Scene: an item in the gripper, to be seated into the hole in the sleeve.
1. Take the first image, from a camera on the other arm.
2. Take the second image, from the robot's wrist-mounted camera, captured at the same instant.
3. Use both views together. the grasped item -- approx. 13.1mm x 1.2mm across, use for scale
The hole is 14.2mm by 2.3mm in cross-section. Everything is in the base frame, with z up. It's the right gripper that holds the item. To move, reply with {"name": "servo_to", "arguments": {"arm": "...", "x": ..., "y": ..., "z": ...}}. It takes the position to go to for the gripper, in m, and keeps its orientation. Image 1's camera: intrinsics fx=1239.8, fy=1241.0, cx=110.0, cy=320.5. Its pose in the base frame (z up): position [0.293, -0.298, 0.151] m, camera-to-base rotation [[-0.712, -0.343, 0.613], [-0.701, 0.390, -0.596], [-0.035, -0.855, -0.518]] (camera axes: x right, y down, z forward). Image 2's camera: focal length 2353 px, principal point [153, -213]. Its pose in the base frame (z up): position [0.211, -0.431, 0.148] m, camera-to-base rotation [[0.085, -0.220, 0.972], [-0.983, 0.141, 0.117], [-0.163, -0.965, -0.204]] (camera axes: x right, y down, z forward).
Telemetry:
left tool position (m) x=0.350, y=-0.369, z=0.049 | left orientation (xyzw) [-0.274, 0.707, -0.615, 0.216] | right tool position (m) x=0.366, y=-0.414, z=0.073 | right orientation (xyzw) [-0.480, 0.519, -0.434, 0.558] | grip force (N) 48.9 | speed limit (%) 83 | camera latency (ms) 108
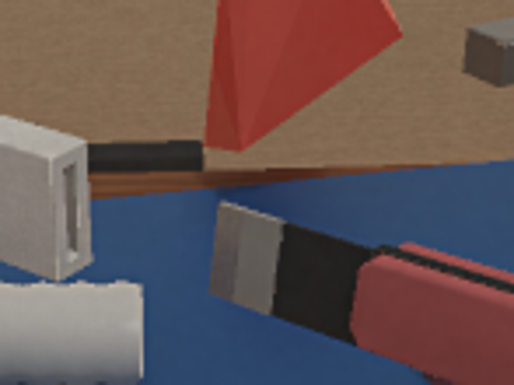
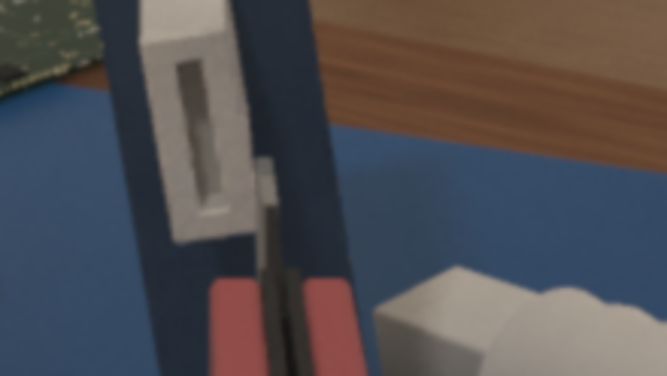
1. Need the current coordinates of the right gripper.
x=0.366, y=-0.414, z=0.073
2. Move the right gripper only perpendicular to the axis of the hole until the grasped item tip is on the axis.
{"name": "servo_to", "arguments": {"arm": "right", "x": 0.366, "y": -0.409, "z": 0.074}}
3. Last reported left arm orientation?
[-0.274, 0.707, -0.615, 0.216]
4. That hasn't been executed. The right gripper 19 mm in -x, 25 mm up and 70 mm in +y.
{"name": "servo_to", "arguments": {"arm": "right", "x": 0.347, "y": -0.344, "z": 0.098}}
